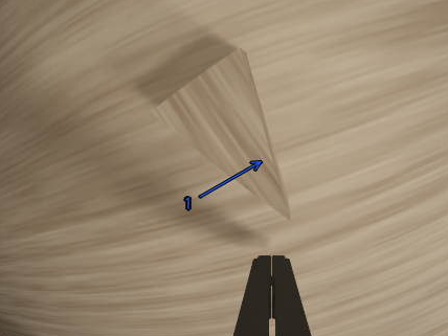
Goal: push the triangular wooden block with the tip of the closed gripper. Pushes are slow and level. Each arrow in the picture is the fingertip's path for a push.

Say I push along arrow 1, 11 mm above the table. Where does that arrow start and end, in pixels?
From [200, 196] to [260, 162]

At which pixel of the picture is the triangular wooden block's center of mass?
[230, 124]

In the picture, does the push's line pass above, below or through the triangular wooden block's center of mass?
Below it

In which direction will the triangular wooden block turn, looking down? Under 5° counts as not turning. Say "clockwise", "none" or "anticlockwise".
anticlockwise
